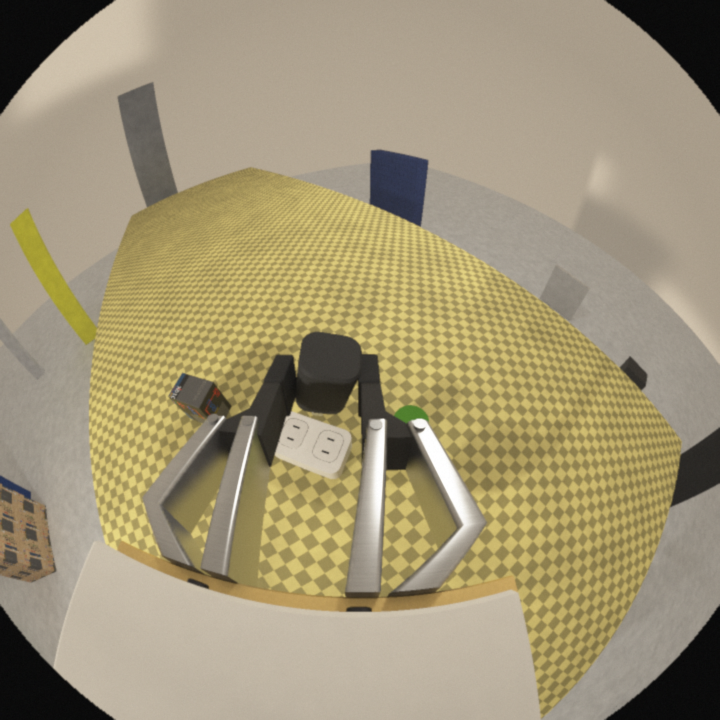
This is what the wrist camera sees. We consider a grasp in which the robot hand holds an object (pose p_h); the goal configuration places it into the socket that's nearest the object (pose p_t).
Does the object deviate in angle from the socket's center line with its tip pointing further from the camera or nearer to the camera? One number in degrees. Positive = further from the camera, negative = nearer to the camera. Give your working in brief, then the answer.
Tip at (317, 405)
50 mm back along its center line: (329, 361)
If it were straight, that would be at (304, 352)
The difference has a component of 12.8 px nearer to the camera
At about 1.68 px/mm, that's 12.8 / 1.68 = 7.6 mm
Its top leans asin(7.6 / 50) = 9° that way, so its tip points further from the camera
So: 9
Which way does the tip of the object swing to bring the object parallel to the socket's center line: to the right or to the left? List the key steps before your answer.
Tip at (317, 405)
50 mm back along its center line: (329, 361)
If it were straight, that would be at (304, 352)
The difference has a component of 22.1 px to the right
At about 2.17 px/mm, that's 22.1 / 2.17 = 10.2 mm
Its top leans asin(10.2 / 50) = 12° that way, so its tip points to the left
So: Right
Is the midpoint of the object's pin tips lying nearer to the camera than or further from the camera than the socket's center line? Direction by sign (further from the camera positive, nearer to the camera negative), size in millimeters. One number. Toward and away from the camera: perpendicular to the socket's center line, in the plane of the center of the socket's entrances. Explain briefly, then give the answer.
Tip at (317, 405), socket at (328, 445)
Gap along the axis ≈ 79.1 mm
Pushed straight in, it lands at (330, 448)
Its miss has a component of 3.0 px nearer to the camera
Scale that way ≈ 1.06 px/mm
Offset = 3.0 / 1.06 = 2.8 mm
So: -2.8
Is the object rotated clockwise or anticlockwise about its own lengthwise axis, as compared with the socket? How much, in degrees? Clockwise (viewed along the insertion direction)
Anticlockwise, 19°
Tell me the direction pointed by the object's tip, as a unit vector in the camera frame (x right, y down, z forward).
[-0.24, 0.54, 0.81]
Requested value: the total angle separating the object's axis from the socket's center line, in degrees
15°
